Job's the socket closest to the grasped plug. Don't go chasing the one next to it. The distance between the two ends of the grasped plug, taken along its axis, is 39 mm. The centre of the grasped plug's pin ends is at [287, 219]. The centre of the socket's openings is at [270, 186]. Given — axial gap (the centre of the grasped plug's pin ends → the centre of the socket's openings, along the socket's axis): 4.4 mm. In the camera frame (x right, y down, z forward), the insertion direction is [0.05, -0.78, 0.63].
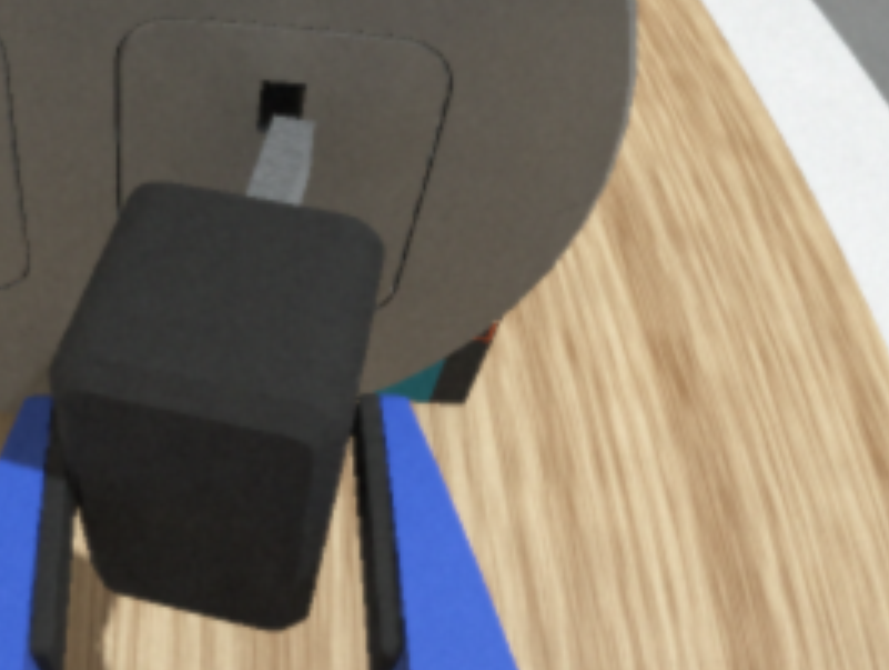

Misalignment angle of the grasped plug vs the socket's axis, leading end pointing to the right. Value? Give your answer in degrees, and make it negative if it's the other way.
12
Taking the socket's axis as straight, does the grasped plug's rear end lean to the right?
no
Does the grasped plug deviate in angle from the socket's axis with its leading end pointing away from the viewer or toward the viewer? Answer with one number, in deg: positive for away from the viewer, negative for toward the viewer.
1
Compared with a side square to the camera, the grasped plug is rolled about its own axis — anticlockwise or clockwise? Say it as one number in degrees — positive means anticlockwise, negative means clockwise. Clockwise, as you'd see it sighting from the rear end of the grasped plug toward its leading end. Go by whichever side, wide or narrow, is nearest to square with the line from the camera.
9
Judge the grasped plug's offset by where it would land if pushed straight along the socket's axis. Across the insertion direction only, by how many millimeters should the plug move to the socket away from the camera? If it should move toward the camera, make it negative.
-0.8 mm
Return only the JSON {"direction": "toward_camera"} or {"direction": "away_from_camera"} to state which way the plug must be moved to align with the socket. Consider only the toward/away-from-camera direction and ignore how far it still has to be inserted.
{"direction": "toward_camera"}
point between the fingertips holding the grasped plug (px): [216, 412]
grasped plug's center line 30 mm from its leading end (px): [216, 447]
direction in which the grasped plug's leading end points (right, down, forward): [0.26, -0.75, 0.61]
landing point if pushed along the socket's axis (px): [287, 191]
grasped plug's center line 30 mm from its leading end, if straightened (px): [284, 458]
